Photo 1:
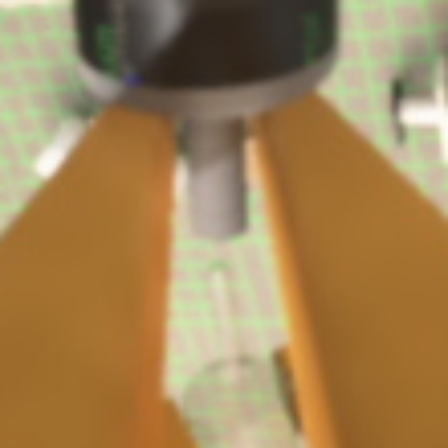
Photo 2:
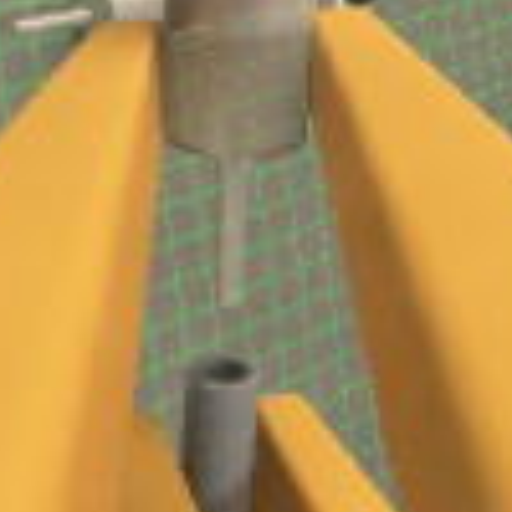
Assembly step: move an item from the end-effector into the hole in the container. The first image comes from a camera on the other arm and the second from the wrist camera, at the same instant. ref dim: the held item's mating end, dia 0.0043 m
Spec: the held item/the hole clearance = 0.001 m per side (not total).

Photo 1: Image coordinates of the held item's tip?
[219, 266]
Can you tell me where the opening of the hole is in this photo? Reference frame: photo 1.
[220, 227]
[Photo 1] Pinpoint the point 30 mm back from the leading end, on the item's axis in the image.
[242, 427]
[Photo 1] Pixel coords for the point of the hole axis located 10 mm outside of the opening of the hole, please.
[223, 282]
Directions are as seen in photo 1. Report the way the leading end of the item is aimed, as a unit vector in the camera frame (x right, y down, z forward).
[-0.12, -0.96, -0.27]
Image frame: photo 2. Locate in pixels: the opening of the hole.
[223, 369]
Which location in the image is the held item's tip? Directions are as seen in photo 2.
[227, 300]
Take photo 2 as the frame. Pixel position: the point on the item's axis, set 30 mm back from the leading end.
[236, 73]
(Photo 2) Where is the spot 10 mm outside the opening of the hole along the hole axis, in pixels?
[229, 292]
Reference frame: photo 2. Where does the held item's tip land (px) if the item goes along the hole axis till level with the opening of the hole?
[223, 363]
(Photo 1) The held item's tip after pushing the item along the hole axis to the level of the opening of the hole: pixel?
[216, 221]
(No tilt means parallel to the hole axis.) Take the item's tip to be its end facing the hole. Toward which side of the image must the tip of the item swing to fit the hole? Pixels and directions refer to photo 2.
Left
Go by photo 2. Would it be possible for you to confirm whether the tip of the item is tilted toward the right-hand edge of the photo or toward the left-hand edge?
It is tilted toward the right-hand edge.
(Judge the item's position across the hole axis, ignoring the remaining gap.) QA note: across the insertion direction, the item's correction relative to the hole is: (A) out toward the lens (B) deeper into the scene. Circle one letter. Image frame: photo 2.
A
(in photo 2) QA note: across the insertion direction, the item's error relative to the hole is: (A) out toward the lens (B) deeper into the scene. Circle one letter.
B
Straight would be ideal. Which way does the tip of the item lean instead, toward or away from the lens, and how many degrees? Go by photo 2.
Away from the lens, 6.5°
